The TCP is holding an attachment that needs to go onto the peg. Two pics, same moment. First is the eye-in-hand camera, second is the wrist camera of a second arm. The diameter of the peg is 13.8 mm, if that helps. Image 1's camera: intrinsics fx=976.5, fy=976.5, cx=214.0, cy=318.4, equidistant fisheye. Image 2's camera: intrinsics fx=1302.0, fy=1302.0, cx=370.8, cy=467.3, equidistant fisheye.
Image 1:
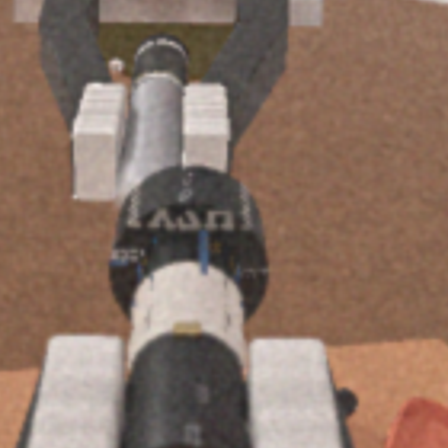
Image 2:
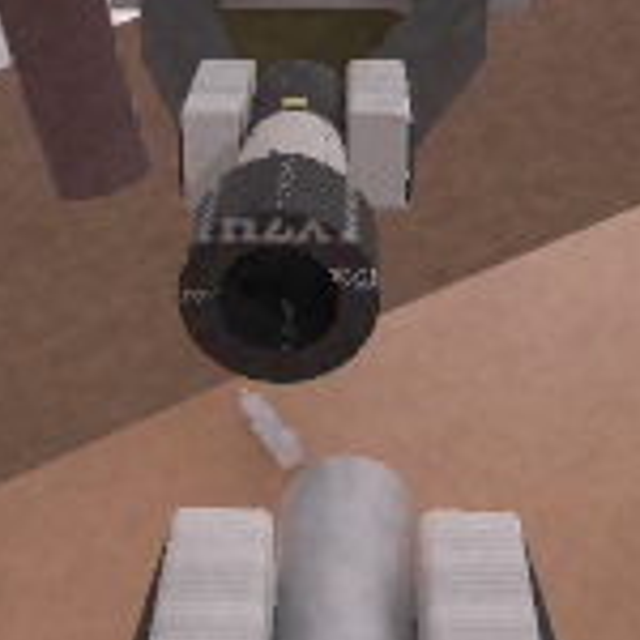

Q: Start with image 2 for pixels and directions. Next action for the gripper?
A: Swing the attachment's back end 3° farther from the camera, pivoting on its leading end. Move the attachment 0.0090 m right and 0.0101 m farther from the camera. Then push it straight on.
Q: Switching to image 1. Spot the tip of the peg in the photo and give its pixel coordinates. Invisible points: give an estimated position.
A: (146, 214)
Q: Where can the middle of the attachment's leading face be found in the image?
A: (189, 231)
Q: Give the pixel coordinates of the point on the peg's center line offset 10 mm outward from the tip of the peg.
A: (144, 239)
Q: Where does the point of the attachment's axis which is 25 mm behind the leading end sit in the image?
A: (188, 307)
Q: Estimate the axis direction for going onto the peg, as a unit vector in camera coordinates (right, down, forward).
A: [-0.02, -0.56, 0.83]
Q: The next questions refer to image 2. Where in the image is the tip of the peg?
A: (346, 498)
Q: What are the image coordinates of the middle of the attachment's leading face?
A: (278, 300)
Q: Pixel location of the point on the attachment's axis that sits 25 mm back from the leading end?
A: (288, 209)
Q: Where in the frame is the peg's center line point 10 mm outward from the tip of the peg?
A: (346, 447)
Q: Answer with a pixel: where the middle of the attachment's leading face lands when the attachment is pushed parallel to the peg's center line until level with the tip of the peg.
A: (265, 414)
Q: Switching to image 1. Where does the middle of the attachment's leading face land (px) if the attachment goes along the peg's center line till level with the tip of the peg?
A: (190, 165)
